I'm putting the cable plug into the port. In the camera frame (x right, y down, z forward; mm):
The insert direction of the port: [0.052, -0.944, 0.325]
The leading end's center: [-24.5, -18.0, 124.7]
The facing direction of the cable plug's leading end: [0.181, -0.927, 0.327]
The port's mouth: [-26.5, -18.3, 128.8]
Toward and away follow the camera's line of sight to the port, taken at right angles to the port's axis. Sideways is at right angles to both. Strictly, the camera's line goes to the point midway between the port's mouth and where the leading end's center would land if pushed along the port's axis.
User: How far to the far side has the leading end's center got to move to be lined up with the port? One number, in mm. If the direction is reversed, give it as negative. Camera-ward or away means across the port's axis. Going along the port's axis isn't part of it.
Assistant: 4.1
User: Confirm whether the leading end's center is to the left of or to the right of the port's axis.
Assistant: right
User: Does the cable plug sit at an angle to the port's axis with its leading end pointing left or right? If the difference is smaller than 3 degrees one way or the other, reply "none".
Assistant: right
